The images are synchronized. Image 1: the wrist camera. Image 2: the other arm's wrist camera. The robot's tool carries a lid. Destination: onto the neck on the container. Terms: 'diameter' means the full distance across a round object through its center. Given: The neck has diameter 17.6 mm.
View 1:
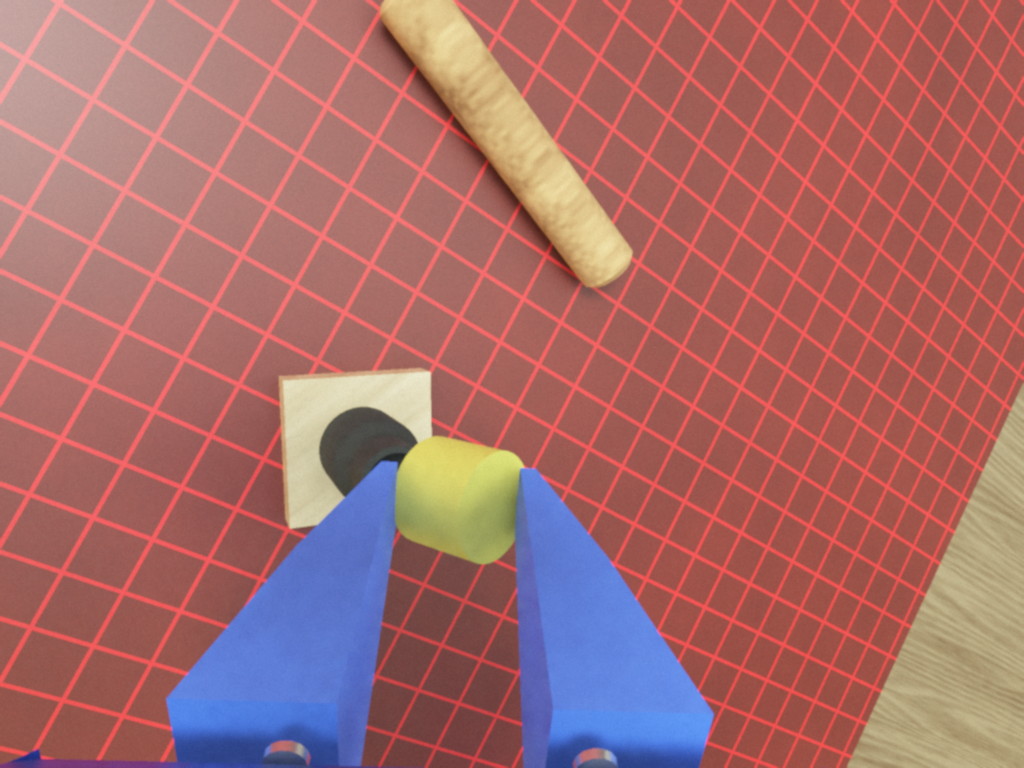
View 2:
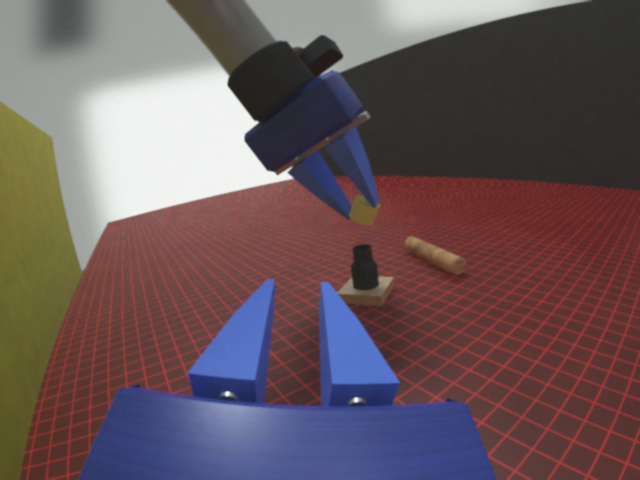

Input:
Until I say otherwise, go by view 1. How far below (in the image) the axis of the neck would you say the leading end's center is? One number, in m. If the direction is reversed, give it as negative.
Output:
-0.005
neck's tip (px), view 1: (396, 481)
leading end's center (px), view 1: (429, 488)
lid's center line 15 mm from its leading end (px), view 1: (483, 504)
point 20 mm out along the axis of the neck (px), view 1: (420, 504)
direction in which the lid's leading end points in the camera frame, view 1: [-0.80, -0.12, 0.59]
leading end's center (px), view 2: (361, 219)
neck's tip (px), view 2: (361, 247)
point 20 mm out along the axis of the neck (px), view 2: (359, 225)
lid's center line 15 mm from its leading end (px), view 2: (366, 204)
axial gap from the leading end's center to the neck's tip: 0.025 m
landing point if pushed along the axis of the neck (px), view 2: (364, 245)
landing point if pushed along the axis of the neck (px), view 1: (397, 461)
